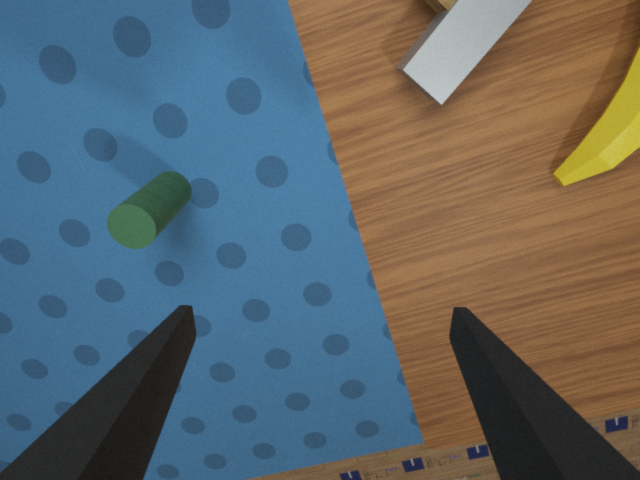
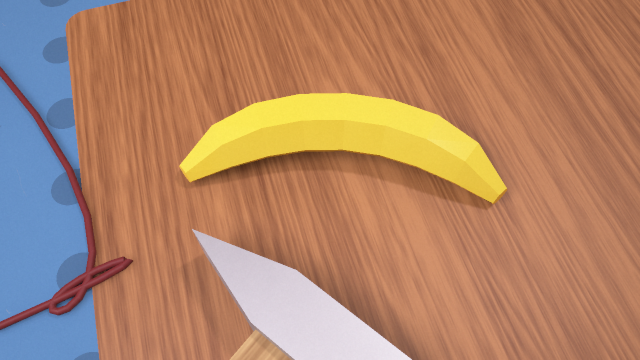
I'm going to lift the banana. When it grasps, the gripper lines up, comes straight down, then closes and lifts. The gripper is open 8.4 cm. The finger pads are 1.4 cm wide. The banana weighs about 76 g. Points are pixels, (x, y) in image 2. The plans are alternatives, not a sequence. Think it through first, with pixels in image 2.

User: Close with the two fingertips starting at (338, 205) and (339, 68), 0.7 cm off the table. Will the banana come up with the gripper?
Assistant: Way in: clear.
The fingers overlap it by 2.1 cm from their tips.
Width at the pads: 3.2 cm
Once gripped, the pads press on it about 5° from head-on.
Weight: about 76 g
Center of mass: (343, 136), 0.7 cm horizontally from the middle of where it's gripped
The pads can hold that.
Answer: Yes

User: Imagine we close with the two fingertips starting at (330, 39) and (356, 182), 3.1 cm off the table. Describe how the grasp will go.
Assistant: Way in: clear.
Between the pads: nothing. They close 0.4 cm short of it.
Answer: The fingers miss it, and close on air.

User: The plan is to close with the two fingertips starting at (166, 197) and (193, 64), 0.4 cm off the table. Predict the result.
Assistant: Way in: clear.
The fingers overlap it by 0.7 cm from their tips.
They only catch its edge, so the first finger pushes it aside.
Answer: A finger catches its edge, and pushes it aside.

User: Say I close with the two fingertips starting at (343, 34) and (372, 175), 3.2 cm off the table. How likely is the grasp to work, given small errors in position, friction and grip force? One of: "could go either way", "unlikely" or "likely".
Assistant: Way in: clear.
Between the pads: nothing. They close 0.4 cm short of it.
Answer: unlikely
